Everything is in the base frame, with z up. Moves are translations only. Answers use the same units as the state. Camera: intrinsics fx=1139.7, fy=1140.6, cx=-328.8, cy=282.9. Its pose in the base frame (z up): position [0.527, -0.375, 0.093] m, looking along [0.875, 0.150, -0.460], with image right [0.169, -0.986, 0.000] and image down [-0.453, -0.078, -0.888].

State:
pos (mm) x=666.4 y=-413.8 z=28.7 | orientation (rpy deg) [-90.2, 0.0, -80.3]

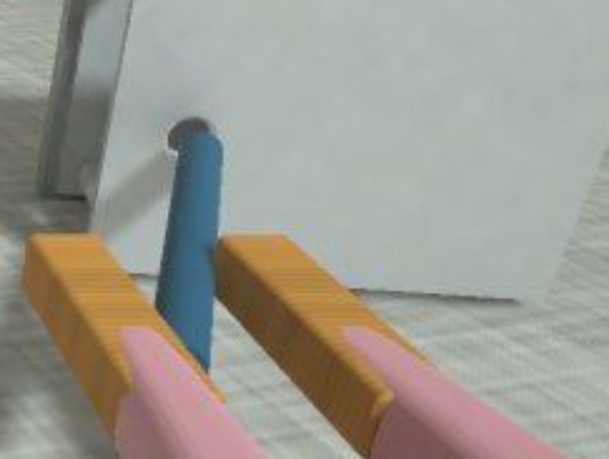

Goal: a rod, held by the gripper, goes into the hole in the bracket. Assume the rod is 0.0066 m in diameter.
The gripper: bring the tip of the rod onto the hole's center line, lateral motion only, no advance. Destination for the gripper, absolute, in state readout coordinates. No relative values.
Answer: x=666.4 y=-413.3 z=28.9
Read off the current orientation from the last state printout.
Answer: [-90.2, 0.0, -80.3]
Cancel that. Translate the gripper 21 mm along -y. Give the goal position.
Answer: x=666.4 y=-434.8 z=28.7
